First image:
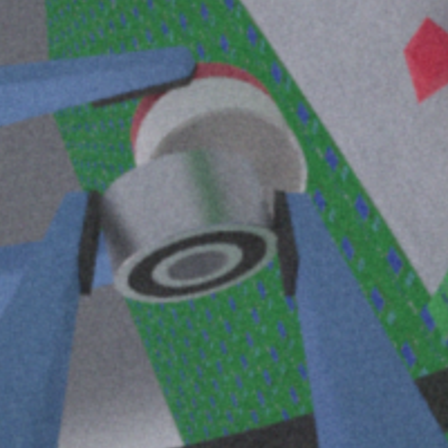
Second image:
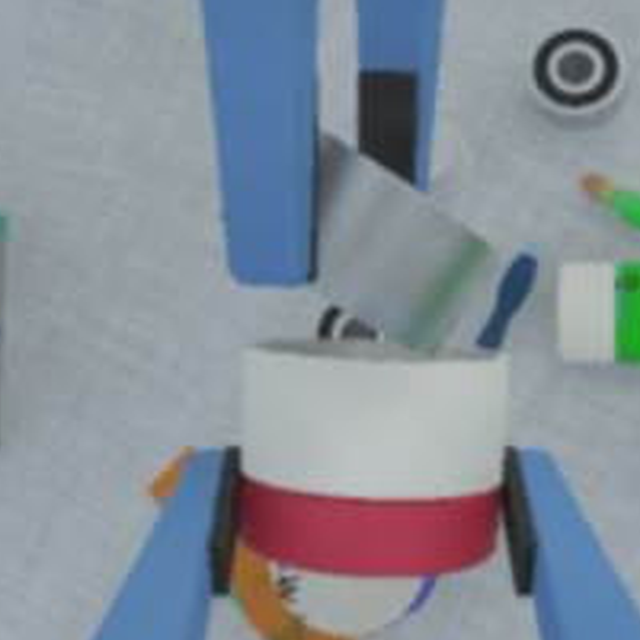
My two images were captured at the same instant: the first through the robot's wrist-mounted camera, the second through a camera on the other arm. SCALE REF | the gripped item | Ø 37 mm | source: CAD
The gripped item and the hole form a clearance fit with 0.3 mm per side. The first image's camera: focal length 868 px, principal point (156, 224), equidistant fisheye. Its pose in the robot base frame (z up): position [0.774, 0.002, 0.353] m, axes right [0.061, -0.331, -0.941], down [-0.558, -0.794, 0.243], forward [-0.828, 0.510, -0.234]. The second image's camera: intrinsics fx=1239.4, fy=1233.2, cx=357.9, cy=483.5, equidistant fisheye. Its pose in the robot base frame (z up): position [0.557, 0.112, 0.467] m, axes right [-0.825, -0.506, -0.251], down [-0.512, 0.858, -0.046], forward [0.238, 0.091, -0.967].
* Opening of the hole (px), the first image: (225, 184)
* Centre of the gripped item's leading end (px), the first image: (178, 195)
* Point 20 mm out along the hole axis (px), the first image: (242, 228)
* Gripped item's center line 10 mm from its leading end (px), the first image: (188, 233)
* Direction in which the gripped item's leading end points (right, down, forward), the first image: [-0.23, -0.87, 0.44]
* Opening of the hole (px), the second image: (377, 349)
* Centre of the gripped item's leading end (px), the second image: (327, 284)
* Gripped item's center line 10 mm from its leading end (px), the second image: (366, 226)
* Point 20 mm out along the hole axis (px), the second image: (383, 218)
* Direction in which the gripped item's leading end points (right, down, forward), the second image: [-0.56, 0.80, 0.21]
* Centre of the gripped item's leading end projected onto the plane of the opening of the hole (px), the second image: (324, 353)
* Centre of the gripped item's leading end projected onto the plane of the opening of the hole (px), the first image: (172, 174)
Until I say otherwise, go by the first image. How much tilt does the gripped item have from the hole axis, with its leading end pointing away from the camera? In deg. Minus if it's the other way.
-31.8
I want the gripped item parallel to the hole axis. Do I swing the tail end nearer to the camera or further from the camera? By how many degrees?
Nearer, 31.8°
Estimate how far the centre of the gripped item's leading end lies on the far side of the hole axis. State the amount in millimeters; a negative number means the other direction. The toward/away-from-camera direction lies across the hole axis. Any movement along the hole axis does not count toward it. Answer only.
-7
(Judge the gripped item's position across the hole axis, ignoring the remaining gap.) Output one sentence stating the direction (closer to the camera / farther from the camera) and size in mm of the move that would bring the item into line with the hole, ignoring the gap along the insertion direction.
Move it 7 mm farther from the camera.
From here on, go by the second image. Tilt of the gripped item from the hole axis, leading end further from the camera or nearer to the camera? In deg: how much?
Further, 3.7°
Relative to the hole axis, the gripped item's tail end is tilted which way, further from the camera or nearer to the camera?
Nearer
